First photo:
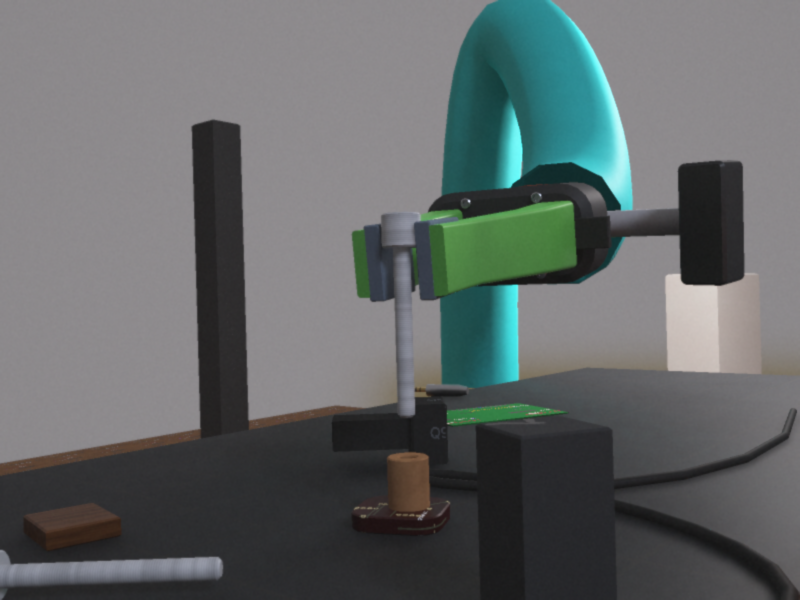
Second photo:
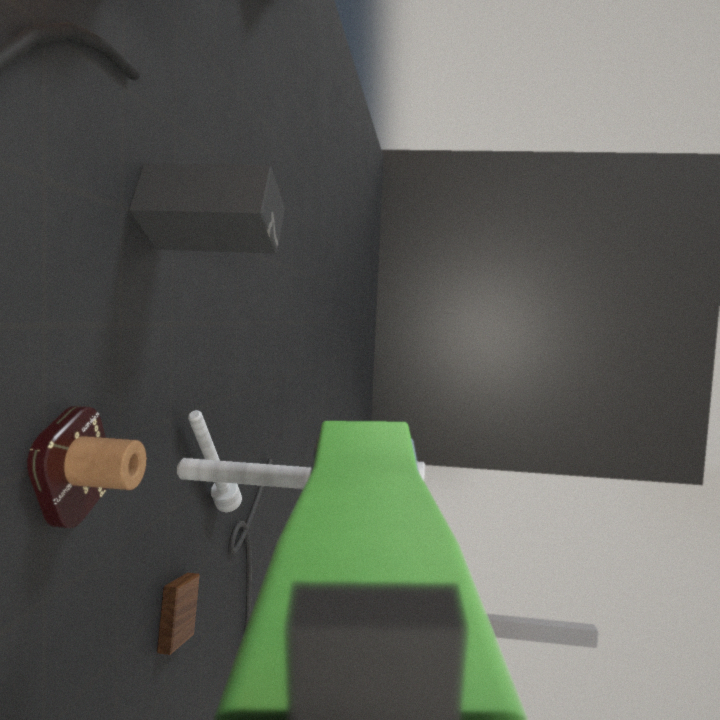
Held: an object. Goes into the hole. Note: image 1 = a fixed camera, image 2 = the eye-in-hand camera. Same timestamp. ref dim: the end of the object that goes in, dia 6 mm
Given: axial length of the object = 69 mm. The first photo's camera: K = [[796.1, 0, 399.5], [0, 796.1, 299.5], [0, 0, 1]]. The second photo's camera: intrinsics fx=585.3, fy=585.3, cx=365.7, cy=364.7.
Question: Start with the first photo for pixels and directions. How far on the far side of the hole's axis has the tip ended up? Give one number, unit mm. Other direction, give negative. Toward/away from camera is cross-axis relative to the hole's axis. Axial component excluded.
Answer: -0.1

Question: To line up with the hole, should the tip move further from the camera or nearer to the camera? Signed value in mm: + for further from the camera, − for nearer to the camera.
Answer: +0.1
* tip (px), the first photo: x=406, y=416
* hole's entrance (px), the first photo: x=407, y=456
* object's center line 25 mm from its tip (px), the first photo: x=404, y=343
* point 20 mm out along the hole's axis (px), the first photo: x=406, y=397
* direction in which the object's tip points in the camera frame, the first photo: [0.03, 1.00, 0.00]
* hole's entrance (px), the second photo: x=134, y=465
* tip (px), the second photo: x=179, y=468
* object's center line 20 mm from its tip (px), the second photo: x=247, y=473
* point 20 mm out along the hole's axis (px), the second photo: x=201, y=470
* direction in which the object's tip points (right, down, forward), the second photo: [-0.99, -0.05, 0.11]
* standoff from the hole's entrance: 13.5 mm
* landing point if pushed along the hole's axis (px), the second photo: x=135, y=464
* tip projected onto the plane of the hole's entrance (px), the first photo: x=407, y=456
